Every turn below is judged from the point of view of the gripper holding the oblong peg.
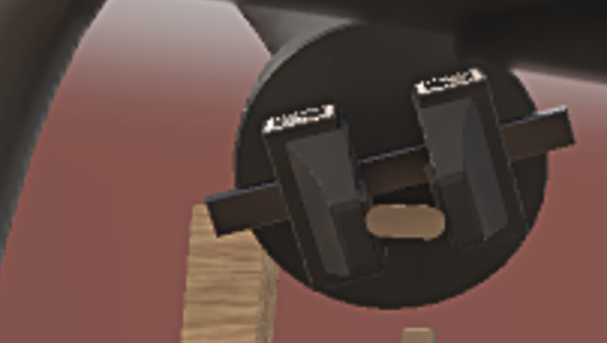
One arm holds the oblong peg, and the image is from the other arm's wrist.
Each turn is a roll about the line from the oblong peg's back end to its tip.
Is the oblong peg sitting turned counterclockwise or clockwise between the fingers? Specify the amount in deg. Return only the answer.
counterclockwise, 19 degrees

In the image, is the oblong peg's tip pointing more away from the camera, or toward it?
toward

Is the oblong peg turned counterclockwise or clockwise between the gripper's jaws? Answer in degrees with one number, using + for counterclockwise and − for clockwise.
19
